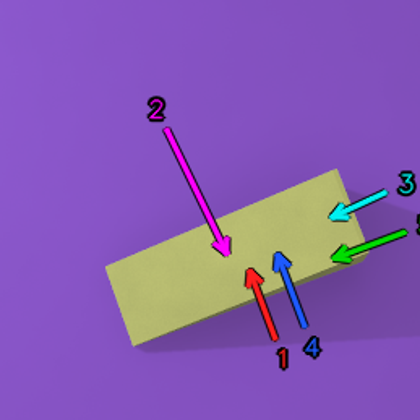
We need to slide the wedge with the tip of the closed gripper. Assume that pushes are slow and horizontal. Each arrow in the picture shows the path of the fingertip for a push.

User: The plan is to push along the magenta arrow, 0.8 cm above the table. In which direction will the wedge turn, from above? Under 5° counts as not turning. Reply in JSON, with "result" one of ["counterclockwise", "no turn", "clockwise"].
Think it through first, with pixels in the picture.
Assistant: The push goes from [166, 129] to [226, 253].
In the picture, it goes mostly down.
The center of mass is at [265, 249].
The push's line passes left of the center of mass.
Pushing down, left of the center of mass, turns it counterclockwise.
Answer: {"result": "counterclockwise"}
